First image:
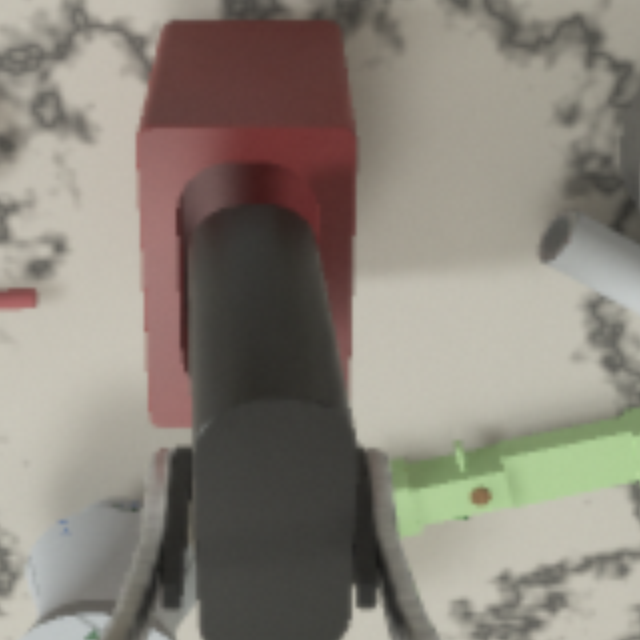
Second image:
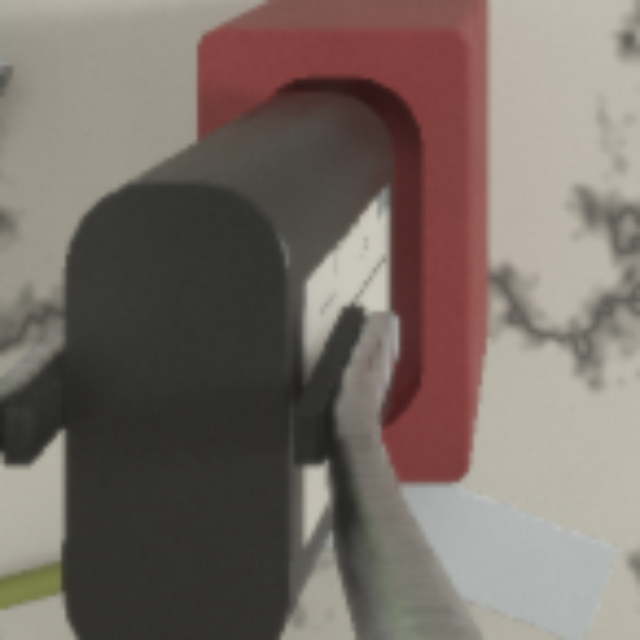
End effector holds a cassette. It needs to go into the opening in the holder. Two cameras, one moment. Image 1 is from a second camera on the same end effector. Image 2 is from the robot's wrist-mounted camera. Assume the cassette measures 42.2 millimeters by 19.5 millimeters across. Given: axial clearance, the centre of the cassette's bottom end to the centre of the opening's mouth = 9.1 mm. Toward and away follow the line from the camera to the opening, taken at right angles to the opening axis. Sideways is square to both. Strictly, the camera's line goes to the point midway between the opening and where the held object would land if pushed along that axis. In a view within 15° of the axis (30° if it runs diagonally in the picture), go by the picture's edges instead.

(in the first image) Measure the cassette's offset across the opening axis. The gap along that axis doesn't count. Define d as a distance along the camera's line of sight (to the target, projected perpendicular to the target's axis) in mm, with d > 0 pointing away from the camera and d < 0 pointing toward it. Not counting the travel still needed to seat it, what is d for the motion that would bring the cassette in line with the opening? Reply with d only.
-1
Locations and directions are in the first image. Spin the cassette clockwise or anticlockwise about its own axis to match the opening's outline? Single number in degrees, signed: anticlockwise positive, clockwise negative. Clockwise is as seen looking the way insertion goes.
0
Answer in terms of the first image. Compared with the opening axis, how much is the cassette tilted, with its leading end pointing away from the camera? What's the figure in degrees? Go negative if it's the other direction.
-1
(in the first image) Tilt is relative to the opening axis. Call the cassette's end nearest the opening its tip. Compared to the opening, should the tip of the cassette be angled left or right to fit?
Right.
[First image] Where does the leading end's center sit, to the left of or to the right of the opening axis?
Right
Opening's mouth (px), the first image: (248, 287)
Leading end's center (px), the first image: (253, 323)
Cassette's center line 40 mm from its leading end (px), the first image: (271, 499)
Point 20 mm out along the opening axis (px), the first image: (245, 358)
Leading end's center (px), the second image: (313, 271)
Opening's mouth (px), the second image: (333, 257)
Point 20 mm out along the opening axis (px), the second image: (304, 310)
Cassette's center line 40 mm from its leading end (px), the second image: (203, 401)
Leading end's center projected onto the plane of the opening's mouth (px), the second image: (325, 249)
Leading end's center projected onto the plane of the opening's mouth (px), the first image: (253, 292)
